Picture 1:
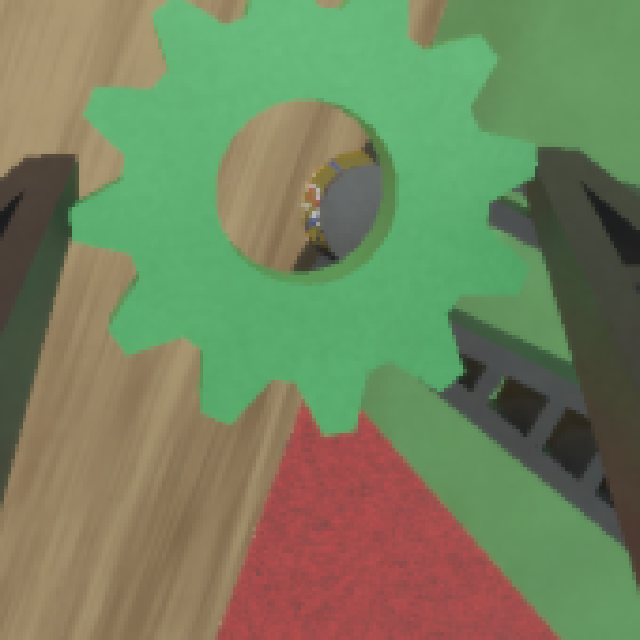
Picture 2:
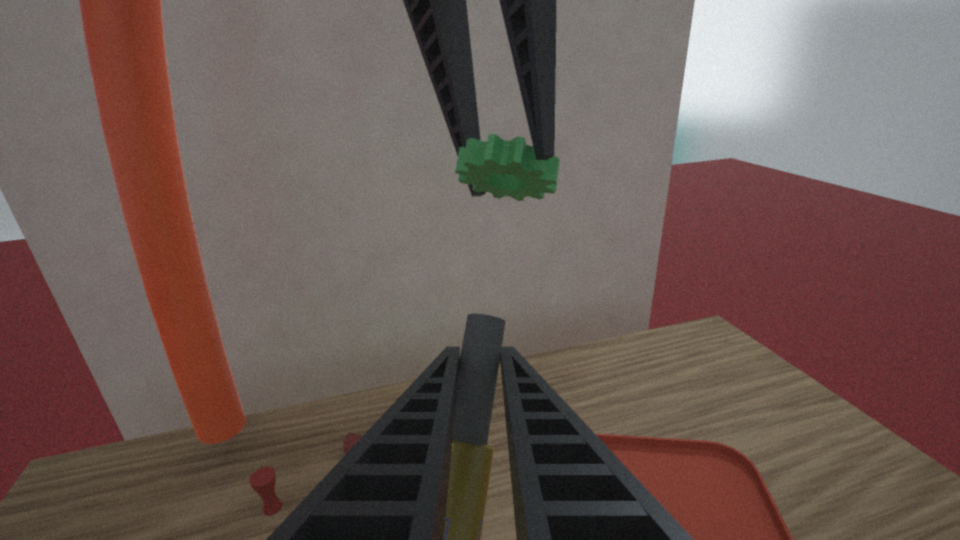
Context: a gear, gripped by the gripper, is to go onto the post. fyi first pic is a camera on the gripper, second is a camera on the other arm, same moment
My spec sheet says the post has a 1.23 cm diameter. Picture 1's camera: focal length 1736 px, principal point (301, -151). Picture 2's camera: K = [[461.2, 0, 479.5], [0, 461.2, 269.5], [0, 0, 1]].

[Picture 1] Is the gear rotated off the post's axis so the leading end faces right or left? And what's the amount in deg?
left, 5.1°
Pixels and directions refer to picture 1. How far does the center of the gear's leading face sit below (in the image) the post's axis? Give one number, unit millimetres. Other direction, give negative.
-3.9
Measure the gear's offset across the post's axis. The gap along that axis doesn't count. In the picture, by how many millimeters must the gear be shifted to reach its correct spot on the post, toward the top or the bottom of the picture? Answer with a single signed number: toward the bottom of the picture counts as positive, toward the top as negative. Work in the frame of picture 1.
+3.9 mm
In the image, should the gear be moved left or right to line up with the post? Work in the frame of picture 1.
Right
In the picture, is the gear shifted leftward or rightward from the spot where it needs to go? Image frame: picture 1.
It's shifted leftward.
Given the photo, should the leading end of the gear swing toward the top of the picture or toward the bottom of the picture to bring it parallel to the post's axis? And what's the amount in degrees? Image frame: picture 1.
down, 3.1°
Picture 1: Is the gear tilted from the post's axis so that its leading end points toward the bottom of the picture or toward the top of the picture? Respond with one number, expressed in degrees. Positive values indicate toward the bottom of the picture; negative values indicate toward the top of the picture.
-3.1
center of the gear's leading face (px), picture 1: (297, 185)
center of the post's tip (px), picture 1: (374, 218)
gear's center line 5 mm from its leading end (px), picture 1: (302, 188)
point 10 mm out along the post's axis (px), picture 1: (377, 220)
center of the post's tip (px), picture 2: (486, 318)
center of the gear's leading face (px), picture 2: (505, 182)
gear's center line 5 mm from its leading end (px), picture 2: (507, 169)
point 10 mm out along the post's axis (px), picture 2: (491, 288)
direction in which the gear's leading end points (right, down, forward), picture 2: [-0.16, 0.97, -0.18]
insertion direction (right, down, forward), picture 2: [-0.16, 0.95, -0.28]
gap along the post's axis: 53.3 mm
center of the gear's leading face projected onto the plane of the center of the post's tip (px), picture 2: (482, 323)
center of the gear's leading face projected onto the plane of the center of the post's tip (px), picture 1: (298, 183)
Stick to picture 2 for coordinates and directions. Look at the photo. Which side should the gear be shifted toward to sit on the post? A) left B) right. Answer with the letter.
B
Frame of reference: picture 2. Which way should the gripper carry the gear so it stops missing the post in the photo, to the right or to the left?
It should carry it to the right.
